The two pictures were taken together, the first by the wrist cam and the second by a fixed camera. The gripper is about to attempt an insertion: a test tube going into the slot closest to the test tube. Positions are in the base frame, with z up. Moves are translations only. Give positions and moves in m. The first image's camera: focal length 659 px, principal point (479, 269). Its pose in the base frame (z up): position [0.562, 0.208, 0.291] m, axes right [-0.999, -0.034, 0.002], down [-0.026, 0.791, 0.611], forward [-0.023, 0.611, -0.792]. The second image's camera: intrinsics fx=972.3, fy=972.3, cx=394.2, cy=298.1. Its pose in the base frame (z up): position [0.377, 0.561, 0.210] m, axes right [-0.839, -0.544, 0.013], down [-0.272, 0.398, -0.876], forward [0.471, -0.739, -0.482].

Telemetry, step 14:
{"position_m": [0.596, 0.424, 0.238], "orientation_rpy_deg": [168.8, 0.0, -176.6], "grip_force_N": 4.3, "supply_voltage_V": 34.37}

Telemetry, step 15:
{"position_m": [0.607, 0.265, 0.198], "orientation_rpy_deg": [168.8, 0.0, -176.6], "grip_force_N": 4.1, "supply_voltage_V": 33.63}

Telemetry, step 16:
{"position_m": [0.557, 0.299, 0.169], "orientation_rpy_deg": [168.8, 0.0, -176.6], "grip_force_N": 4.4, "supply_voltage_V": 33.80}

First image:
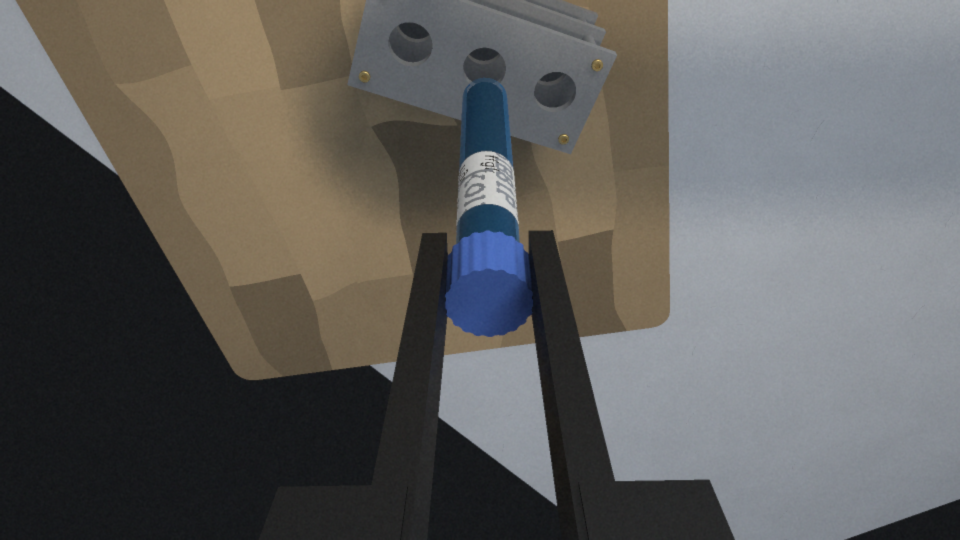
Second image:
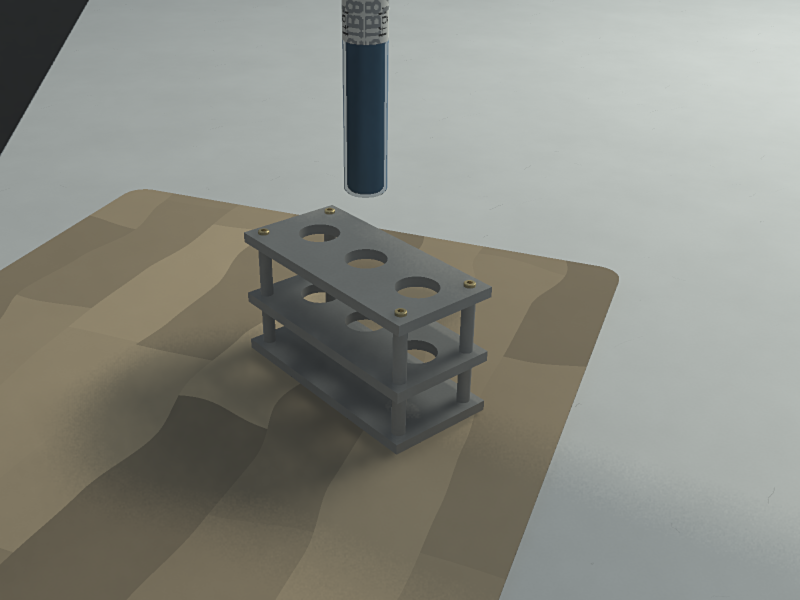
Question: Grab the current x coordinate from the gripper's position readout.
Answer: 0.557 m
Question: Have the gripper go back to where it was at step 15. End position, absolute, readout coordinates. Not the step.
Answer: [0.607, 0.265, 0.198]
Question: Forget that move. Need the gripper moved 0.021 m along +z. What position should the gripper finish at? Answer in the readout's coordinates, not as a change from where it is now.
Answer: [0.557, 0.299, 0.190]
